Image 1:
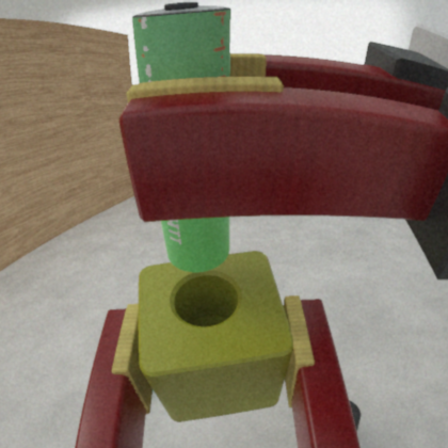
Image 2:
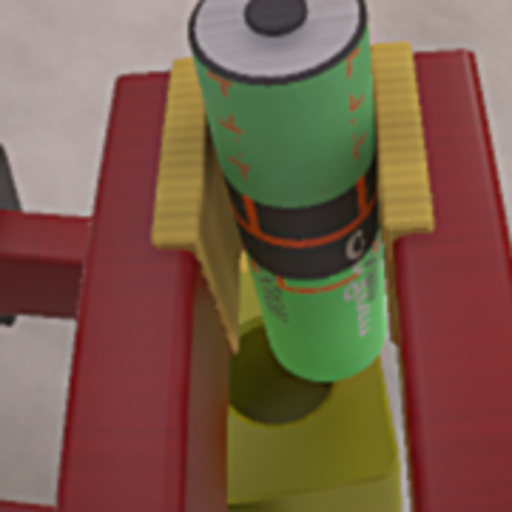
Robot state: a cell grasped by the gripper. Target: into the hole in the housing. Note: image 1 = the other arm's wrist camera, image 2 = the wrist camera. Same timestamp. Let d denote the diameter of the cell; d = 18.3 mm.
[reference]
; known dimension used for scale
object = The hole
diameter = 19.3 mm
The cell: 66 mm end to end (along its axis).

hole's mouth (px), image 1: [205, 297]
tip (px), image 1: [198, 249]
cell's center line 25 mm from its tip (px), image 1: [191, 177]
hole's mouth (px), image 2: [276, 369]
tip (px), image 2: [327, 329]
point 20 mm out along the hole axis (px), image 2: [258, 309]
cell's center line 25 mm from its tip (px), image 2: [312, 241]
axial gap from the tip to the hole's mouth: 10.4 mm
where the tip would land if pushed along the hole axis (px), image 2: [332, 359]
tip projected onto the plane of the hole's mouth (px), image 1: [201, 273]
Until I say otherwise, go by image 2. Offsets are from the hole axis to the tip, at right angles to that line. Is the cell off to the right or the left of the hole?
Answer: It's off to the right.
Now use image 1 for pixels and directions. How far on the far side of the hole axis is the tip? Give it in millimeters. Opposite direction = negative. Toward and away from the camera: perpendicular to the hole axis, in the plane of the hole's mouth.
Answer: 9.5
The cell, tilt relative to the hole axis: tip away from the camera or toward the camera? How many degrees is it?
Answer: 0°
